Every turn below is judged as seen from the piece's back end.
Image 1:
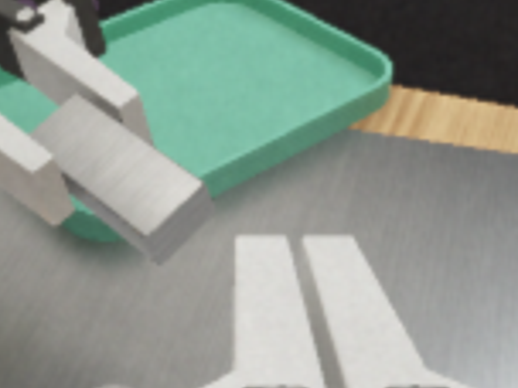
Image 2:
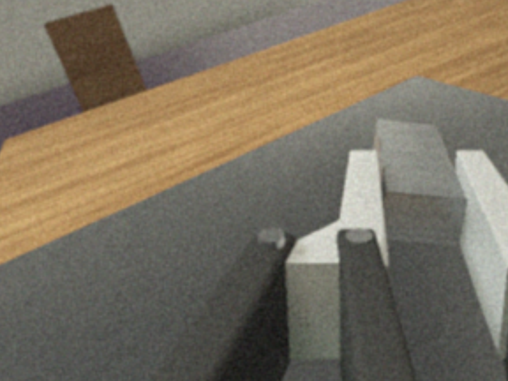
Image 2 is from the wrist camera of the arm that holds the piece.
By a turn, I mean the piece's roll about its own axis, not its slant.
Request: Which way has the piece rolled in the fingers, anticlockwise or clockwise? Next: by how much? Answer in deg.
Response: clockwise, 6°
